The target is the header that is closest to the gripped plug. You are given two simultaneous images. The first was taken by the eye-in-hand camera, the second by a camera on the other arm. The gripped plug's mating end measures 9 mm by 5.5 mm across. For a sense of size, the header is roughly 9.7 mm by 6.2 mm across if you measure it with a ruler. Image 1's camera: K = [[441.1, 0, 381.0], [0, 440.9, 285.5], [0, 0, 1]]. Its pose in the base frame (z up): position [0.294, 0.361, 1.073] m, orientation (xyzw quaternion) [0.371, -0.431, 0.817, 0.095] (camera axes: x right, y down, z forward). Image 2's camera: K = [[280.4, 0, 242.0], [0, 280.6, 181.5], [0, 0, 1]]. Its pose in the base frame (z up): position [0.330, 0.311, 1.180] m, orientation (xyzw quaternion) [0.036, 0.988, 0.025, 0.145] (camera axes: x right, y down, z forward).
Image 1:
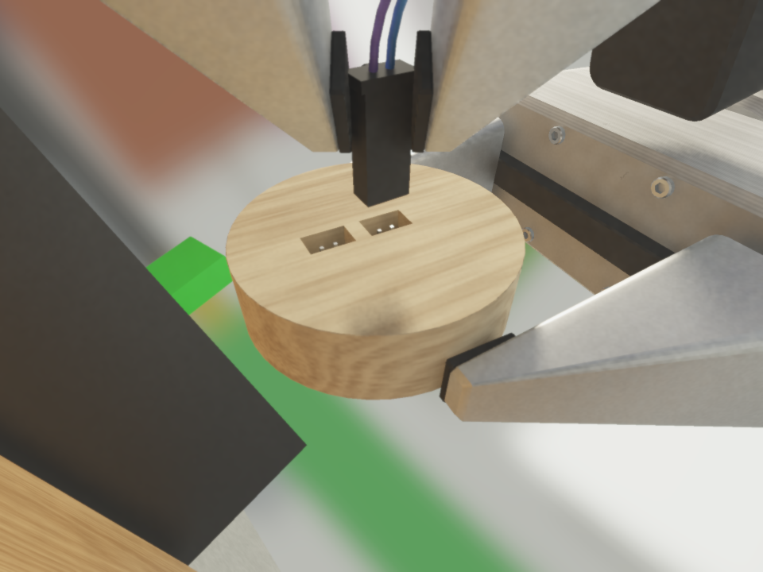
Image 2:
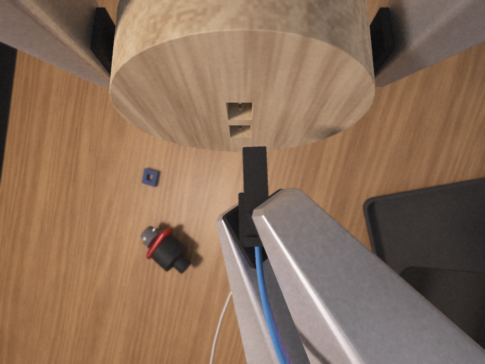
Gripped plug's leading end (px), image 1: [381, 195]
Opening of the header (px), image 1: [385, 222]
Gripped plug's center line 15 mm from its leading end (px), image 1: [381, 116]
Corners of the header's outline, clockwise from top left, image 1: [358, 221], [398, 209], [412, 223], [371, 236]
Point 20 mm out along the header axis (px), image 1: [385, 129]
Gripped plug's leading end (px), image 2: [254, 151]
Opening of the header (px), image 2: [239, 112]
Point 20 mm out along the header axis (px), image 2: [239, 194]
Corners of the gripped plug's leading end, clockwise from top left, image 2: [242, 146], [266, 145], [265, 156], [244, 157]
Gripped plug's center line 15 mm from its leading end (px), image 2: [256, 213]
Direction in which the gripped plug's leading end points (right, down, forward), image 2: [-0.03, -0.98, 0.18]
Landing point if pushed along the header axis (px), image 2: [254, 116]
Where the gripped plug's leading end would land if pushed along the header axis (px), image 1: [381, 234]
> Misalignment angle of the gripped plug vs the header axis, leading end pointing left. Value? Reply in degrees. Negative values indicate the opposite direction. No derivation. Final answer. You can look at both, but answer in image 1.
0
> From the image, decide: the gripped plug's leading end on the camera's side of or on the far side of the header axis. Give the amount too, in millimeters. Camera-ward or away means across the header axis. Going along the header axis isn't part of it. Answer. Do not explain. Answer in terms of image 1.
4.5 mm to the camera's side
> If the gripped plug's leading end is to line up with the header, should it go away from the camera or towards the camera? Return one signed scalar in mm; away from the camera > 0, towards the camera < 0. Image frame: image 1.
4.5
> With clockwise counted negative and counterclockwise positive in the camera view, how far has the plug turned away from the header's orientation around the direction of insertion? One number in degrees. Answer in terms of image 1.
+3°
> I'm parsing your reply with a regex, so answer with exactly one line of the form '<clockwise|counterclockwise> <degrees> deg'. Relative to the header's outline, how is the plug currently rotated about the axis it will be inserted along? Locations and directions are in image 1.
counterclockwise 3 deg
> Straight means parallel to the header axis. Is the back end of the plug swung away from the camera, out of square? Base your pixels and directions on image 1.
No
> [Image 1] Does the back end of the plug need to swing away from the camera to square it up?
Yes
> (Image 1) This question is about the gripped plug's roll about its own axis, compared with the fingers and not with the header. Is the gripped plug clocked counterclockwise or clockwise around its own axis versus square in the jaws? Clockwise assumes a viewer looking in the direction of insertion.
Counterclockwise
